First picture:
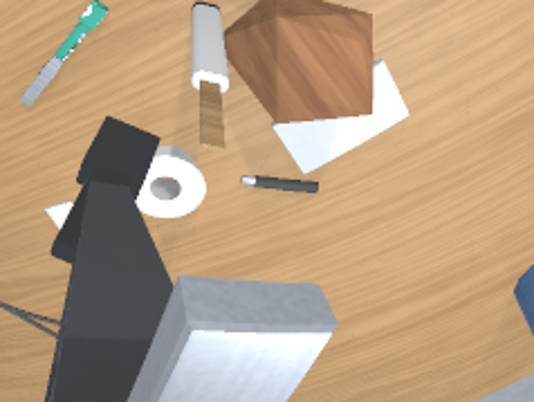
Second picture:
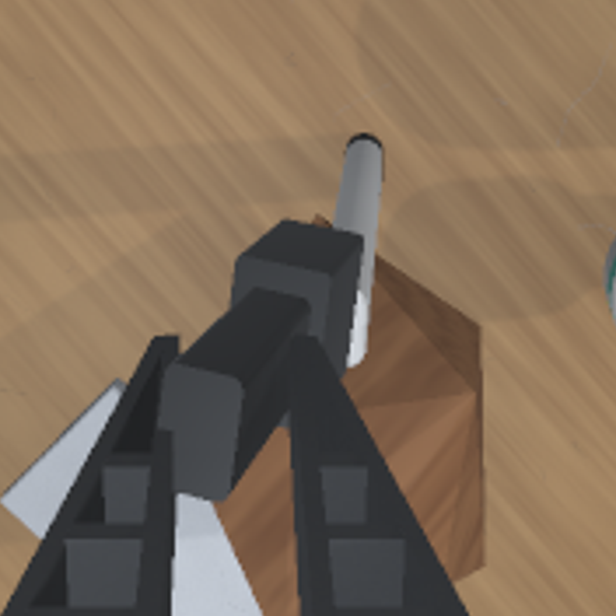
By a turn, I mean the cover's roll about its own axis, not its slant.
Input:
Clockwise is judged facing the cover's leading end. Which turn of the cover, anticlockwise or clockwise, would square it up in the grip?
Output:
Clockwise

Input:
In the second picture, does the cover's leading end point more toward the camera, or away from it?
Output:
Away

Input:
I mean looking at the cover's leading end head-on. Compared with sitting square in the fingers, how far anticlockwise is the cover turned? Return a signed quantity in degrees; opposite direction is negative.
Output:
7.8

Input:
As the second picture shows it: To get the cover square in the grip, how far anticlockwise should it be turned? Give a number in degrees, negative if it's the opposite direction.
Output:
7.8

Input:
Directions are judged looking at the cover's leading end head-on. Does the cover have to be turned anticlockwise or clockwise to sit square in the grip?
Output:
Clockwise
